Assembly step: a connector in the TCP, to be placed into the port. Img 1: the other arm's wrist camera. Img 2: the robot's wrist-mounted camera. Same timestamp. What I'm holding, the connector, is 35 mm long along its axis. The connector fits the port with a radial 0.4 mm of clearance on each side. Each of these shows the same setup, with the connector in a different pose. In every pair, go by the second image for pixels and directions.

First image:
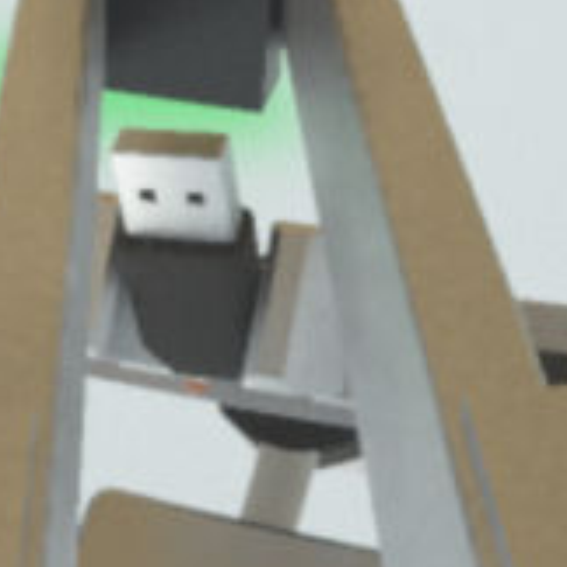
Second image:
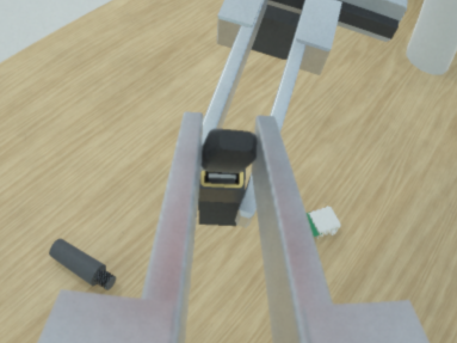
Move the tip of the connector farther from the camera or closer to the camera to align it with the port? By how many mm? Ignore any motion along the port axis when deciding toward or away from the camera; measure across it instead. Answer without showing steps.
Closer, 1 mm
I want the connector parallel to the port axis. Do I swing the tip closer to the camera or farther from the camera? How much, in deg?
Closer, 13°
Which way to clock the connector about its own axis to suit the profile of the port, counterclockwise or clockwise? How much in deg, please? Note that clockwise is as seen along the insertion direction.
0°
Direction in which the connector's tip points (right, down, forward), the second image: [-0.12, 0.30, 0.95]
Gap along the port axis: 6 mm

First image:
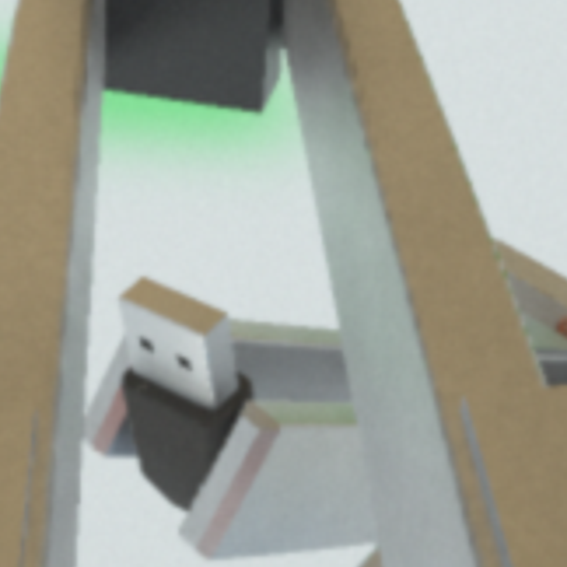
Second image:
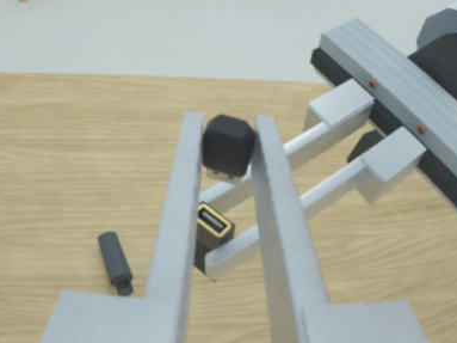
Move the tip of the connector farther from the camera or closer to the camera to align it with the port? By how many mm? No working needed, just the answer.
Closer, 4 mm
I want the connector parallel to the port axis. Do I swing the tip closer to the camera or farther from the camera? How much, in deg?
Closer, 12°
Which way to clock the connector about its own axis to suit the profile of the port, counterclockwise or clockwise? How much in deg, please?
Clockwise, 23°
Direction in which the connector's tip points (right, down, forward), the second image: [-0.01, 0.50, 0.86]
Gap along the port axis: 24 mm

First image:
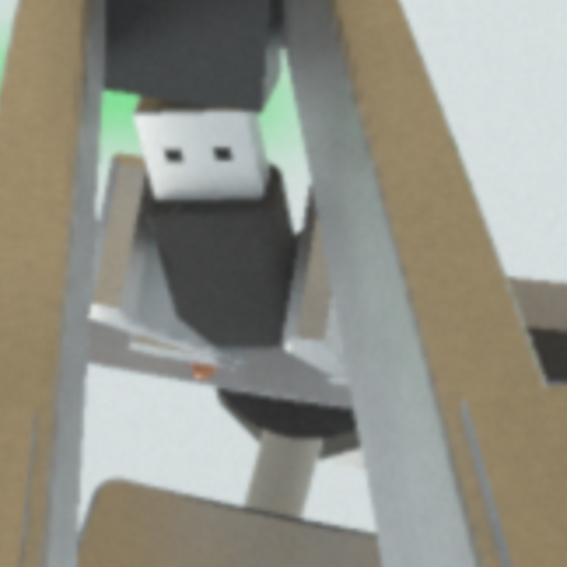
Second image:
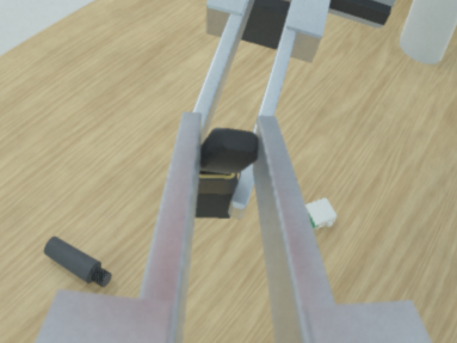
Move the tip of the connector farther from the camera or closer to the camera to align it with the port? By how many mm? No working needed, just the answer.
0 mm
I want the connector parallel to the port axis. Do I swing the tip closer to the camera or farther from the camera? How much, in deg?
Closer, 12°
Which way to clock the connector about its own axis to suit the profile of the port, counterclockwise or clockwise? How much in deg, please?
Counterclockwise, 3°
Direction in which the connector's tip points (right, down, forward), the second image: [-0.19, 0.30, 0.94]
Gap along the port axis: 2 mm
